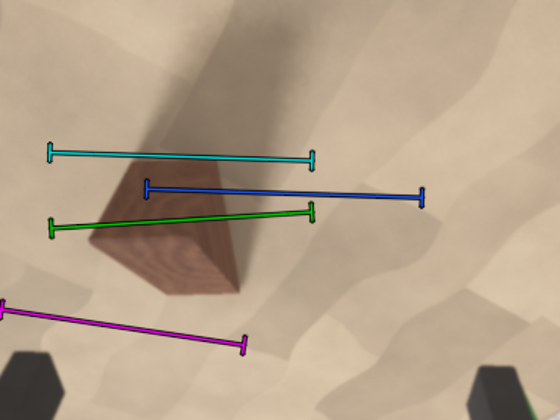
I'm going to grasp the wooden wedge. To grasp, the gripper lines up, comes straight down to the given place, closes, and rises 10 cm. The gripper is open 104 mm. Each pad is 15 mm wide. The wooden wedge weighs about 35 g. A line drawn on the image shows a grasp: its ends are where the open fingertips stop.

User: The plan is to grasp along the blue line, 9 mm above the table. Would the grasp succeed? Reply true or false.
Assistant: false
